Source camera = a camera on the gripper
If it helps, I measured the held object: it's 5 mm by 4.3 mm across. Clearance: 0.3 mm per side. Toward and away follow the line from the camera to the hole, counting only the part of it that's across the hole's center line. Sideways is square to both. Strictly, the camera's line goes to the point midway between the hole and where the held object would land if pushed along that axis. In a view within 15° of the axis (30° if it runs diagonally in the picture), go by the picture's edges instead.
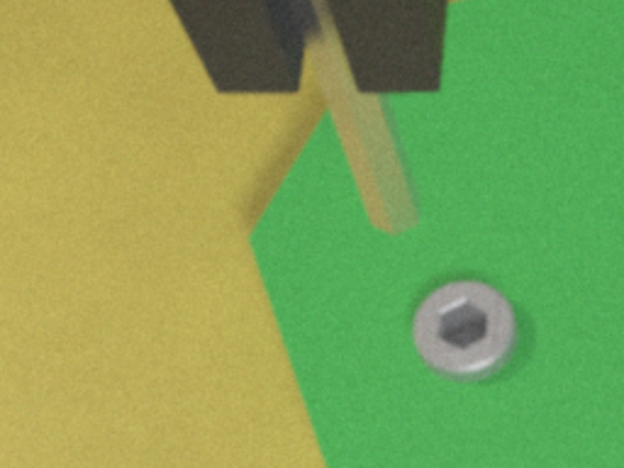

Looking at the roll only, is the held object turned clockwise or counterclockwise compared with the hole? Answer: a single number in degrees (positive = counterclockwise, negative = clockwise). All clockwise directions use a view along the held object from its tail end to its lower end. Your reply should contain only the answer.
0
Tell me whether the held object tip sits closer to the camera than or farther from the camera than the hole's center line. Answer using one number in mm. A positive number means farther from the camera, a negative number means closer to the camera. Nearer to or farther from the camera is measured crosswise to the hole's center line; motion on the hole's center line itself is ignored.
-2.2
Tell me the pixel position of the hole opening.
(463, 323)
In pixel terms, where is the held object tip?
(397, 213)
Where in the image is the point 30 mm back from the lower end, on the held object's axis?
(330, 19)
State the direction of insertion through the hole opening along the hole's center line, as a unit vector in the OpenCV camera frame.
[-0.01, 0.46, 0.89]
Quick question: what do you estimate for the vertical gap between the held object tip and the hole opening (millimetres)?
28.4 mm
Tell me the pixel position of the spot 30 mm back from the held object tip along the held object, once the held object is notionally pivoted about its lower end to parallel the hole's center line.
(330, 19)
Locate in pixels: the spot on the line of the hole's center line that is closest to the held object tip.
(419, 185)
